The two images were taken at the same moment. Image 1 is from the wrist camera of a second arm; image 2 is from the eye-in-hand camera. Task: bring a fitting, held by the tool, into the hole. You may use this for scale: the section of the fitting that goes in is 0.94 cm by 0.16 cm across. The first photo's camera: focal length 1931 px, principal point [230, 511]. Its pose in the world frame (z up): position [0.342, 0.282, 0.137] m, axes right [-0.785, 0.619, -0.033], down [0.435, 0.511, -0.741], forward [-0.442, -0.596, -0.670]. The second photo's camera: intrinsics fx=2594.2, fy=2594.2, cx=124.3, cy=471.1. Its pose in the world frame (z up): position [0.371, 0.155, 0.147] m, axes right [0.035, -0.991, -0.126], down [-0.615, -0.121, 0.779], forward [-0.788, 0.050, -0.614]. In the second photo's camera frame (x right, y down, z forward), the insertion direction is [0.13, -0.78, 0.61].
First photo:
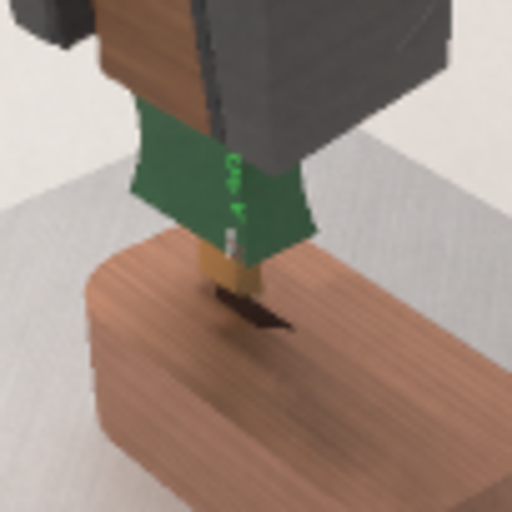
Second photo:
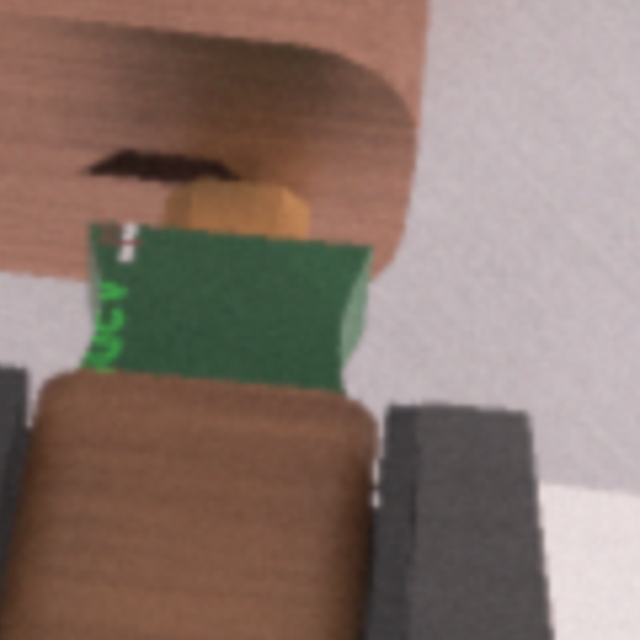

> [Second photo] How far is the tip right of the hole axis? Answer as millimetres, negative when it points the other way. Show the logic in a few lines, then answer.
Tip at [239, 190], hole at [169, 169]
Gap along the axis ≈ 0.2 mm
Pushed straight in, it lands at [239, 188]
Its miss has a component of 72.0 px right
Scale that way ≈ 15.41 px/mm
Offset = 72.0 / 15.41 = 4.7 mm
Answer: 4.7
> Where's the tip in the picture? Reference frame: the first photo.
[224, 280]
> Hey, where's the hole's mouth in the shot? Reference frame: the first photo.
[246, 307]
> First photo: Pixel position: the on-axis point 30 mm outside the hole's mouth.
[236, 23]
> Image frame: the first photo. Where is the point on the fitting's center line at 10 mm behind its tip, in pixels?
[221, 192]
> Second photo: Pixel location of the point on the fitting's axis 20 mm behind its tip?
[208, 428]
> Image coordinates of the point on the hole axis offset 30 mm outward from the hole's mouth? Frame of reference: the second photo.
[109, 537]
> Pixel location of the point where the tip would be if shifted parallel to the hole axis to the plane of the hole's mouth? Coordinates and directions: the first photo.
[224, 282]
